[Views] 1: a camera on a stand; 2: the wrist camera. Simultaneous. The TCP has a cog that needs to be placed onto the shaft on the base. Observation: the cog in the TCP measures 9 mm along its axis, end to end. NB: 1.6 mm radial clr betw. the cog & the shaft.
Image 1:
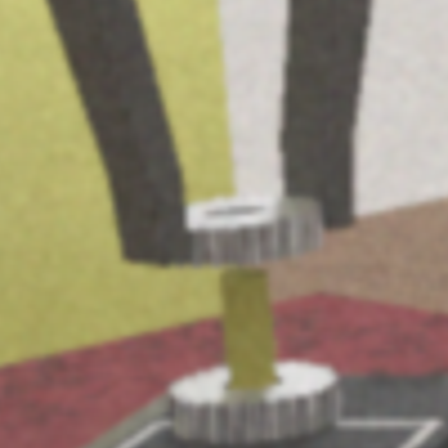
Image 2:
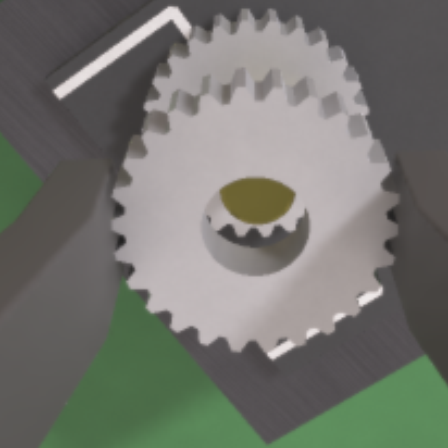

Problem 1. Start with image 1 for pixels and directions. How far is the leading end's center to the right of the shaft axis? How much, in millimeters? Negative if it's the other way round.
-0.7

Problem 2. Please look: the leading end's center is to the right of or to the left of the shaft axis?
left

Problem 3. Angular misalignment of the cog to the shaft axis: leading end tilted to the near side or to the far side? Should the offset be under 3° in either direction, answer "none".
none
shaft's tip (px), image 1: [243, 270]
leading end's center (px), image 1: [238, 251]
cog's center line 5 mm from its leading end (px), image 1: [236, 228]
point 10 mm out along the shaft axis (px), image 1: [238, 225]
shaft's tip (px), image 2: [258, 192]
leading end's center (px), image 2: [254, 201]
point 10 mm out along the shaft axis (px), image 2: [259, 221]
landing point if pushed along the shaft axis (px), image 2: [254, 189]
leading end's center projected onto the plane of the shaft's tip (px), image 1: [239, 270]
